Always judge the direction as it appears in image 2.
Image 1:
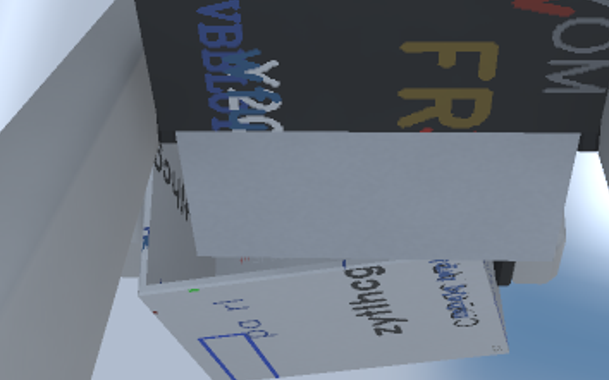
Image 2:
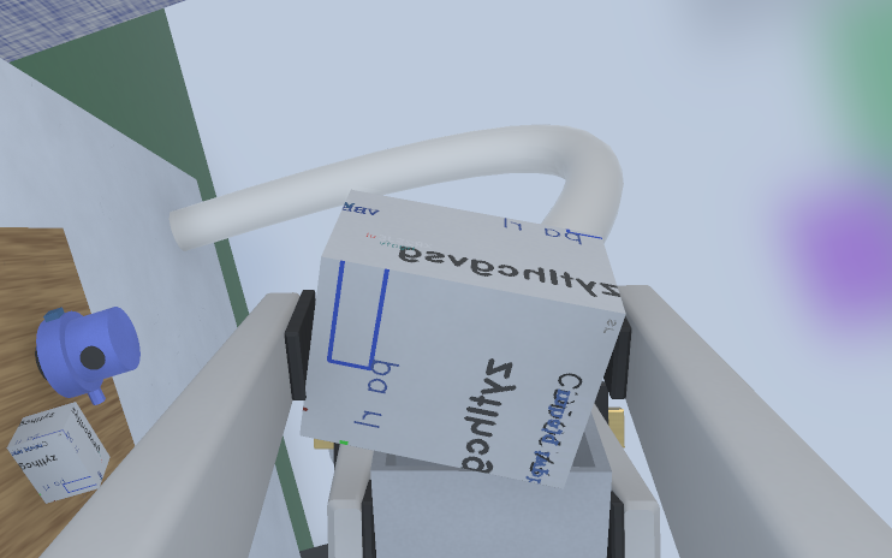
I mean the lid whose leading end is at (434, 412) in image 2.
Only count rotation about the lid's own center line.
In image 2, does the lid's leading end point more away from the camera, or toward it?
away

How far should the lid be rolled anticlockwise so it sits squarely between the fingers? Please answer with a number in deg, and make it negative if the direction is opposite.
3

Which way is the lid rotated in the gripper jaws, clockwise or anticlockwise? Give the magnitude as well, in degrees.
3° clockwise
